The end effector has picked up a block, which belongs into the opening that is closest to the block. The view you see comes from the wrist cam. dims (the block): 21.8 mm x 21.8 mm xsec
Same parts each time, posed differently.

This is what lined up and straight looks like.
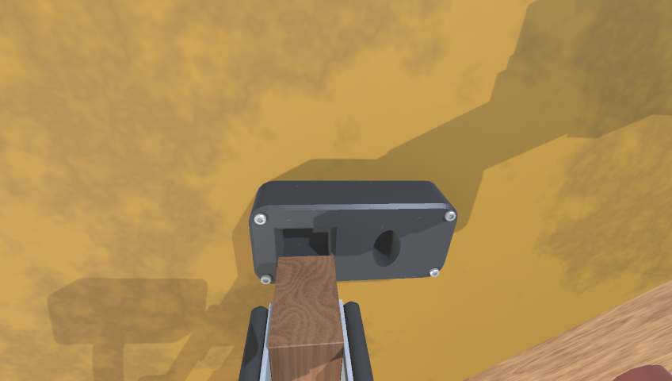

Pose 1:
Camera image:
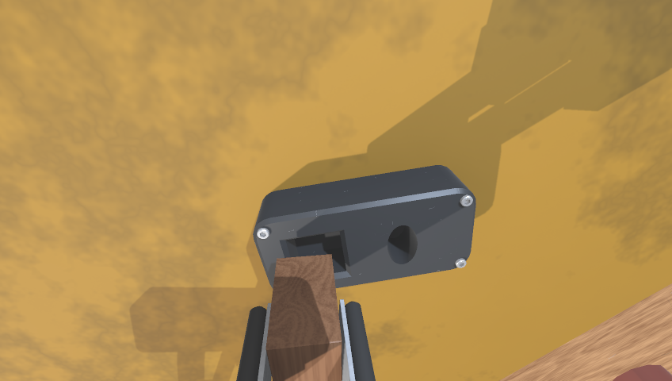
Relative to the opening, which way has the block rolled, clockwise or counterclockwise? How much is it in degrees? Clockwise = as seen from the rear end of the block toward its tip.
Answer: 7 degrees clockwise
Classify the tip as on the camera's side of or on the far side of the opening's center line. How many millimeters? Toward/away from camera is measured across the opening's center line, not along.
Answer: 1.0 mm to the far side
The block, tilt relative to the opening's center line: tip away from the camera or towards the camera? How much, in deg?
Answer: 0 degrees
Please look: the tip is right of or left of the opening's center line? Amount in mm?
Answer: 4.7 mm left
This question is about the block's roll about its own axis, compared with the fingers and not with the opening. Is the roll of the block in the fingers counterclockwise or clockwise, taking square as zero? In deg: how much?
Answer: 4 degrees counterclockwise
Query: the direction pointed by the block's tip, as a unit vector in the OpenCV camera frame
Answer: [-0.11, -0.49, 0.87]

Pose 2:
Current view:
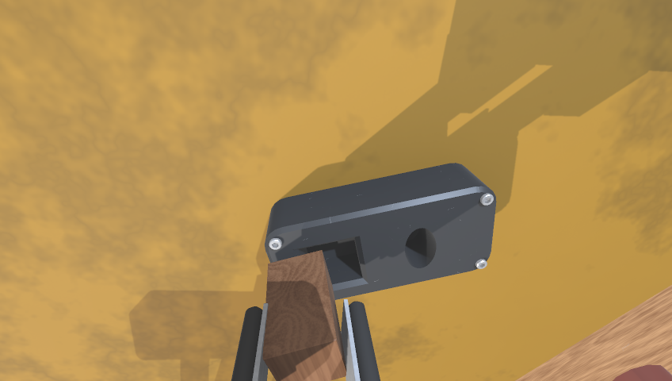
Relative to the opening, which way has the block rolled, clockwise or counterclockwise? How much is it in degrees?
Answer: 0 degrees
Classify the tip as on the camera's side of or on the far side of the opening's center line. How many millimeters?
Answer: 0.8 mm to the far side
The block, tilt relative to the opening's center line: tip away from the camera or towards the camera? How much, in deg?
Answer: 2 degrees towards
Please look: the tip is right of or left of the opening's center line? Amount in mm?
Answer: 12.9 mm left
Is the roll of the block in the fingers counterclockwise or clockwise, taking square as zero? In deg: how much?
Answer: 13 degrees counterclockwise
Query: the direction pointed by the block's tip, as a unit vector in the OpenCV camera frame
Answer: [-0.17, -0.52, 0.84]

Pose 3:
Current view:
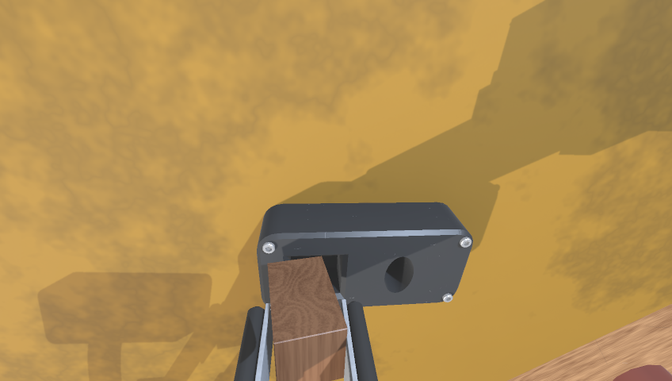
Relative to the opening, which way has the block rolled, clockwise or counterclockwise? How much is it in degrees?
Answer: 0 degrees
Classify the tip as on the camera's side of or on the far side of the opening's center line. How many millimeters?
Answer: 4.6 mm to the camera's side
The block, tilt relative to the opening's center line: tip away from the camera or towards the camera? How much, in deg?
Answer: 6 degrees away
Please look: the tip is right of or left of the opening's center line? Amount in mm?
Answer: 8.5 mm left
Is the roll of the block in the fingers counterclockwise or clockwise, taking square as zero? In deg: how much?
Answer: 1 degree counterclockwise
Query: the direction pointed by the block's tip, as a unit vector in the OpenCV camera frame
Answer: [-0.27, -0.38, 0.88]

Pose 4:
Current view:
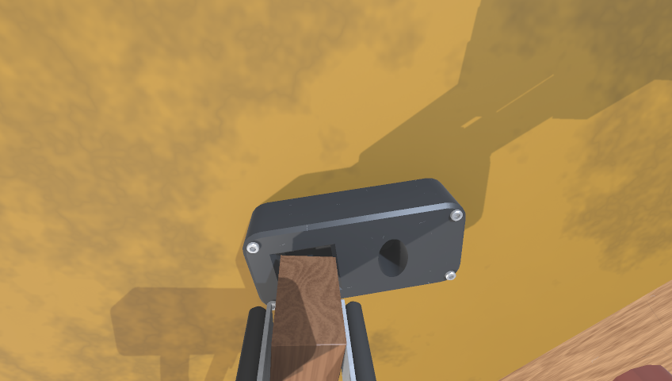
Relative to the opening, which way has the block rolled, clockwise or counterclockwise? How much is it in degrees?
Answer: 14 degrees clockwise
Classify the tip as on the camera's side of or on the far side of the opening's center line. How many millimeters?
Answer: 3.8 mm to the camera's side
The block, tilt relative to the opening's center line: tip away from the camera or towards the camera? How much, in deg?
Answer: 0 degrees
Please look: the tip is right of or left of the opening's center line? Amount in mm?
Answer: 0.7 mm left
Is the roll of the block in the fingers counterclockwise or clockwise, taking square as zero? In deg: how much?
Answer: 5 degrees clockwise
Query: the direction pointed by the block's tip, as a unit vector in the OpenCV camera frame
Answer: [-0.11, -0.49, 0.87]

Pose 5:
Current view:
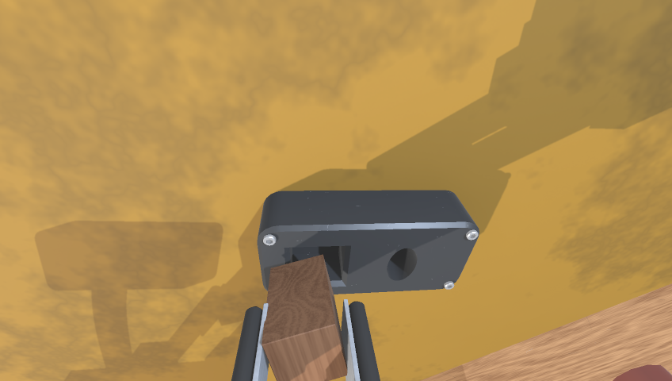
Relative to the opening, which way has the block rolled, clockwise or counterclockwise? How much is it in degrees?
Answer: 13 degrees counterclockwise
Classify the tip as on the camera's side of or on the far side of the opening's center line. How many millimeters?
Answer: 0.8 mm to the far side
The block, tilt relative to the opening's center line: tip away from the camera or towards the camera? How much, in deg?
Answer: 16 degrees away
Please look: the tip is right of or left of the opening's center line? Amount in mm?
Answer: 6.1 mm left
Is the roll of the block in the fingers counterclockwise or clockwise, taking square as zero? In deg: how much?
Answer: 14 degrees counterclockwise
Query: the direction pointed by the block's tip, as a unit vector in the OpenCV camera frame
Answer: [-0.16, -0.34, 0.93]

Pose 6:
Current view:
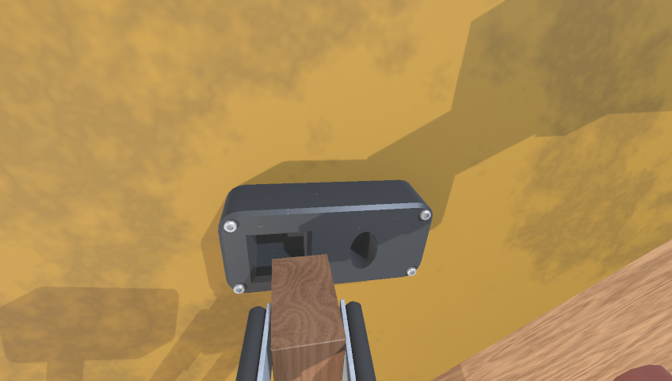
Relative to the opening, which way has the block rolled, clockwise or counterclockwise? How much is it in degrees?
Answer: 1 degree counterclockwise
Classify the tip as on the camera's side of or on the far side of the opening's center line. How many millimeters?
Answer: 0.5 mm to the far side
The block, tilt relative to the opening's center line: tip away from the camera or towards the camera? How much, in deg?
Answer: 0 degrees
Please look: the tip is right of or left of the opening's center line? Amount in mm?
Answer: 7.7 mm right
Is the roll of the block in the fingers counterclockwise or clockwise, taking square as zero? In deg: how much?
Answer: 0 degrees
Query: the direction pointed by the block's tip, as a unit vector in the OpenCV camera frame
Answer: [-0.20, -0.48, 0.85]

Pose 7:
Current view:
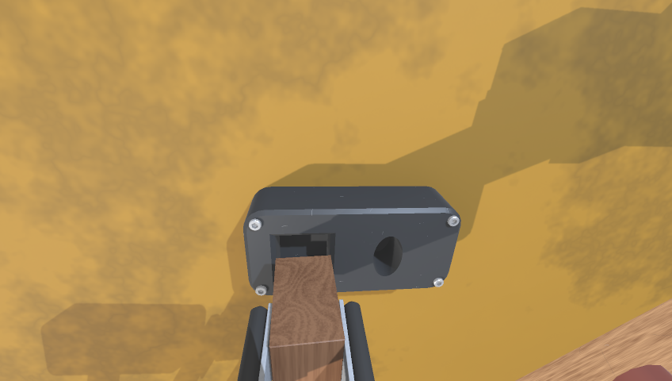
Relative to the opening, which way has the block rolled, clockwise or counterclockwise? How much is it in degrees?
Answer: 0 degrees
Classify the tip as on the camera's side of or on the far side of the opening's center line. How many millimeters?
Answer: 2.0 mm to the far side
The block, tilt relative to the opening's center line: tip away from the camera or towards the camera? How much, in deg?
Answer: 3 degrees towards
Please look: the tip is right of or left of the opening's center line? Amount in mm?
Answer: 0.2 mm right
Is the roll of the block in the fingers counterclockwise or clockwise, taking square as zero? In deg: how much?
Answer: 0 degrees
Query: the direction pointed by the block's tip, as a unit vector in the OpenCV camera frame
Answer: [-0.15, -0.47, 0.87]
